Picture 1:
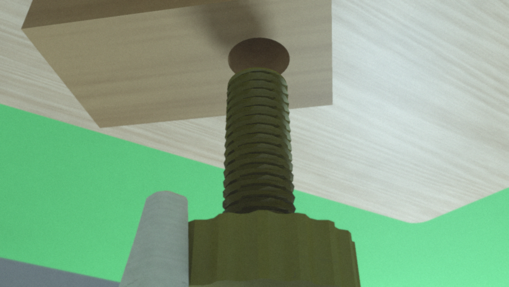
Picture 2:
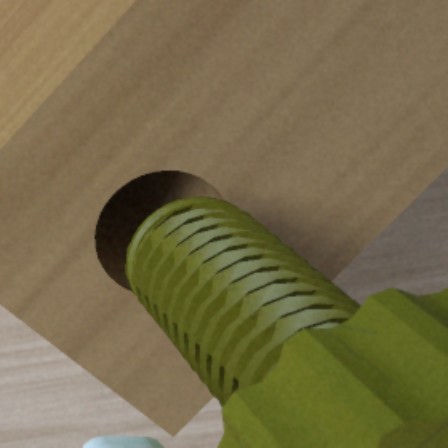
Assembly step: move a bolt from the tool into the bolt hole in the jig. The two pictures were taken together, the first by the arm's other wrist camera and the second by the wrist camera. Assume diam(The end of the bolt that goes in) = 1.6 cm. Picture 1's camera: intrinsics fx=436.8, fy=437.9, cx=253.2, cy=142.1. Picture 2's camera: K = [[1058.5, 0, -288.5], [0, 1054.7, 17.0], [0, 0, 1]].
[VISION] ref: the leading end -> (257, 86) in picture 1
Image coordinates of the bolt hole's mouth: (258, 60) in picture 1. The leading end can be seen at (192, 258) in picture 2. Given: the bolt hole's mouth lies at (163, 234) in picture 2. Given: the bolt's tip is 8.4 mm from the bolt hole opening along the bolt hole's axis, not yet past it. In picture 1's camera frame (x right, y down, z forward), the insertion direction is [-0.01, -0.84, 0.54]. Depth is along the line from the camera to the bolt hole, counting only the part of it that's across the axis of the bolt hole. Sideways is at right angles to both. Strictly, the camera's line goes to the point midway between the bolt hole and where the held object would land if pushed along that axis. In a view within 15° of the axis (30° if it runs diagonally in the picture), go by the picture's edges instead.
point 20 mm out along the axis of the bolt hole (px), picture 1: (259, 121)
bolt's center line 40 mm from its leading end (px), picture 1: (259, 234)
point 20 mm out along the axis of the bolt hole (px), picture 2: (241, 314)
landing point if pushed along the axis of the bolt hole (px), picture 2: (162, 227)
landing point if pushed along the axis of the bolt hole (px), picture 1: (256, 62)

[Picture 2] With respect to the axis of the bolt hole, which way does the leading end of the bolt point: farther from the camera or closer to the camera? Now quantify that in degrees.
0°
